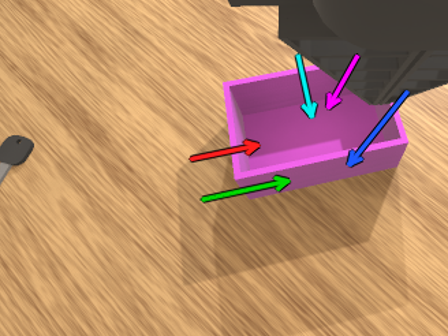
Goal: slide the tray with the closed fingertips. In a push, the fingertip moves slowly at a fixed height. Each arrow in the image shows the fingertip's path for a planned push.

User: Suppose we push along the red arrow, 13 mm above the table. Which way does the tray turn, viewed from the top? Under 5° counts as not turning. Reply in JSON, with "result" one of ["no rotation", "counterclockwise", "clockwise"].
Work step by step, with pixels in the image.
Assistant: The push goes from (191, 158) to (257, 145).
In the image, it goes mostly right.
The center of mass is at (314, 129).
The push's line passes through the center of mass.
Pushing right, through the center of mass, slides it with almost no turn.
Answer: {"result": "no rotation"}
